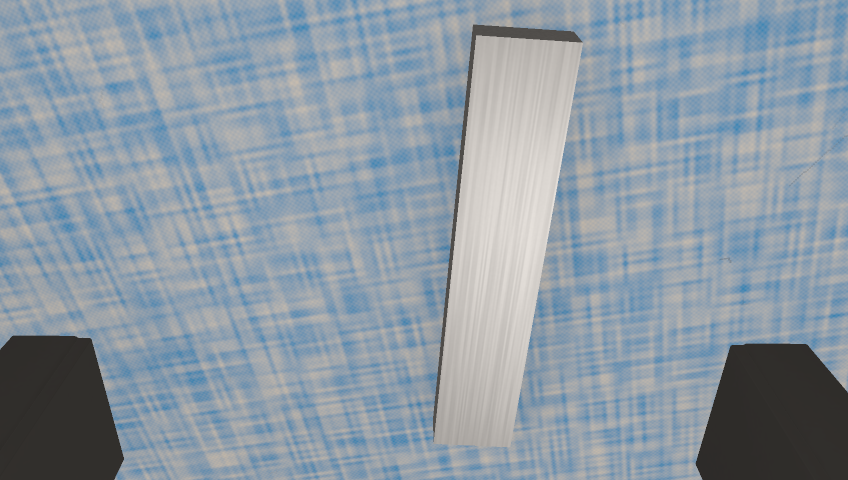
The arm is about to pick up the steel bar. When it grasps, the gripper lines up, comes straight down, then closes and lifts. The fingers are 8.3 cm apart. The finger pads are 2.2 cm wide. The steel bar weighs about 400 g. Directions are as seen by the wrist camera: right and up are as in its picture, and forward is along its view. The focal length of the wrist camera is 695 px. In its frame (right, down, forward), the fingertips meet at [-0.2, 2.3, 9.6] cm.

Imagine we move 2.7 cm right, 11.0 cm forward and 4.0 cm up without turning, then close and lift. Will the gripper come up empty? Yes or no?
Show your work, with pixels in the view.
Open fingertips: [370, 177] and [649, 181]
Their height above the table: 0.7 cm
Way in: clear.
The fingers overlap it by 0.6 cm from their tips.
Width at the pads: 2.8 cm
Once gripped, the pads press on it head-on.
Weight: about 400 g
Center of mass: [494, 265], 3.0 cm horizontally from the middle of where it's gripped
The pads can hold that.
Answer: No
